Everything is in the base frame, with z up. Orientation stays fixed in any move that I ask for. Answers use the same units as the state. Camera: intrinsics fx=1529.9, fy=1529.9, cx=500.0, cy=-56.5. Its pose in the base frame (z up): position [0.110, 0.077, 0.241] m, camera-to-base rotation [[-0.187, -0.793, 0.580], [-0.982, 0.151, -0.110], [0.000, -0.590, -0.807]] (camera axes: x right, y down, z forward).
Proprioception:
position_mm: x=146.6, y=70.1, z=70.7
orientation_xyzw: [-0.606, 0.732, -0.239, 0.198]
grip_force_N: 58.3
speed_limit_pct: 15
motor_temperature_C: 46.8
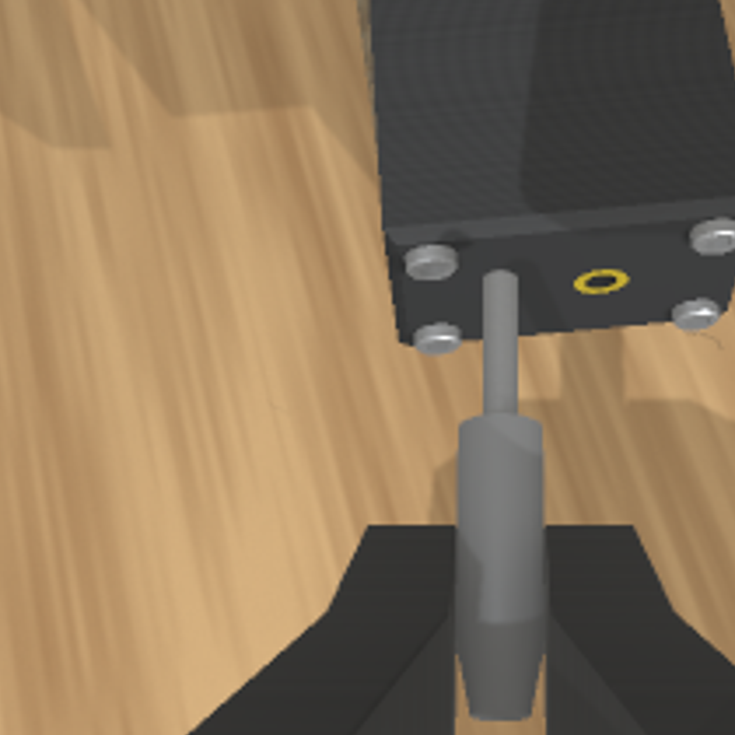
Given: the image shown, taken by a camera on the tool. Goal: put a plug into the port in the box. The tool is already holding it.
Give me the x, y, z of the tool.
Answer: x=146.6, y=70.1, z=70.7
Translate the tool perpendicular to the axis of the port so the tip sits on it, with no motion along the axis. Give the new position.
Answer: x=145.4, y=56.5, z=51.5
